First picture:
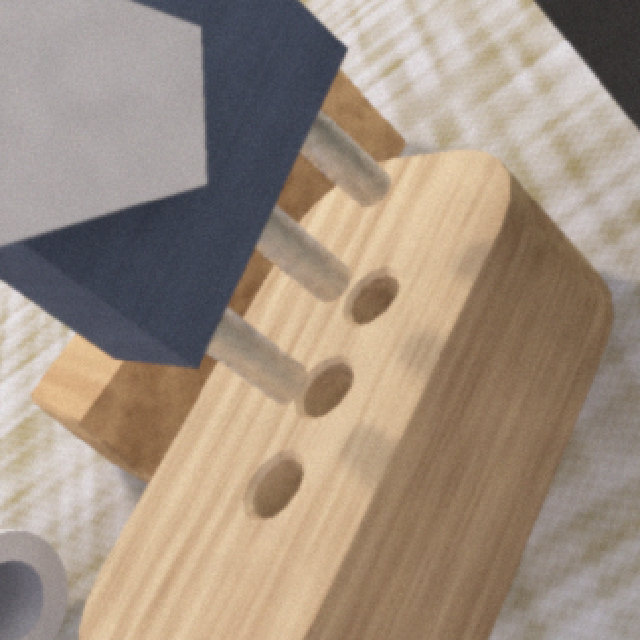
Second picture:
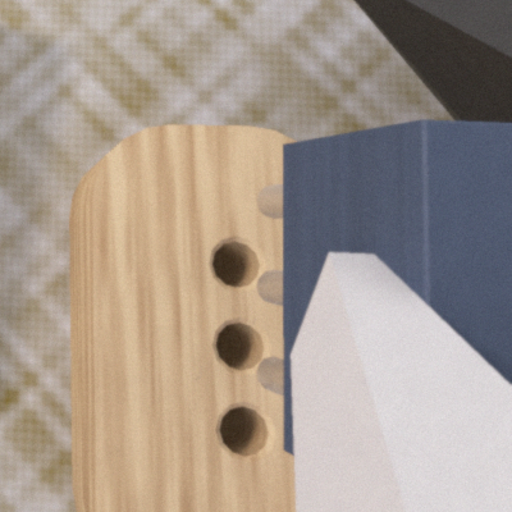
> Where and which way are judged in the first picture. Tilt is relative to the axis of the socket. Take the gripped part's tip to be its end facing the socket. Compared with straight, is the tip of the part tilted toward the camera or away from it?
The tip is tilted 6° away from the camera.
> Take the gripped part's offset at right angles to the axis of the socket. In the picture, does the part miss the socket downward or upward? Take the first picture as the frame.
It misses upward in the picture.
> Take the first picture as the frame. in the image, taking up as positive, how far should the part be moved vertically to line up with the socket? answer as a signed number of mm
-9 mm
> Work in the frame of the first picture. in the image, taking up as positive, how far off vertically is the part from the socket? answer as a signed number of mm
+9 mm
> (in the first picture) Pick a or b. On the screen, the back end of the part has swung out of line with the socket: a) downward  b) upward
a
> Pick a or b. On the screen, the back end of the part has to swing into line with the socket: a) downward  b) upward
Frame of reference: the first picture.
b
